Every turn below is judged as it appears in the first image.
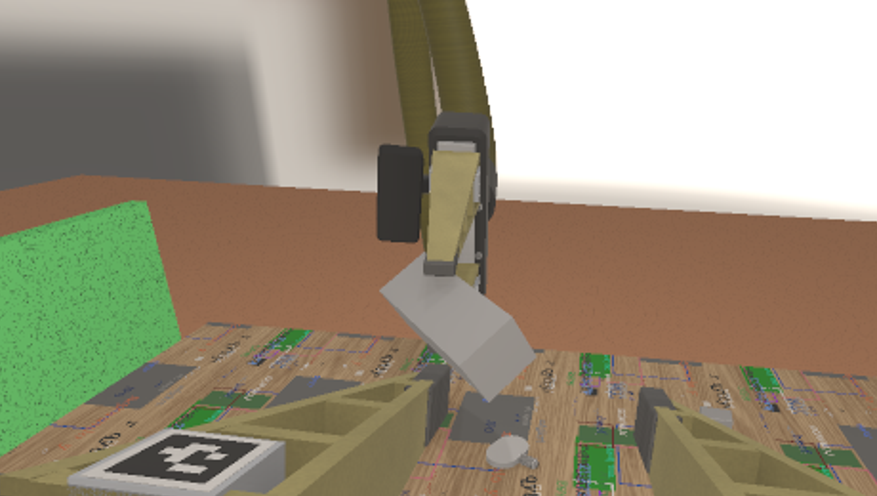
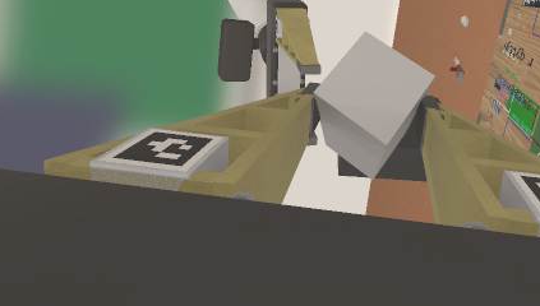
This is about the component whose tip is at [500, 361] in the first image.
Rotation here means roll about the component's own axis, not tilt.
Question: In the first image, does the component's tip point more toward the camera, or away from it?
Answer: toward
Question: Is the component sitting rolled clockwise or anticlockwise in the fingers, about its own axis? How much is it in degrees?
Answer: anticlockwise, 29.6°
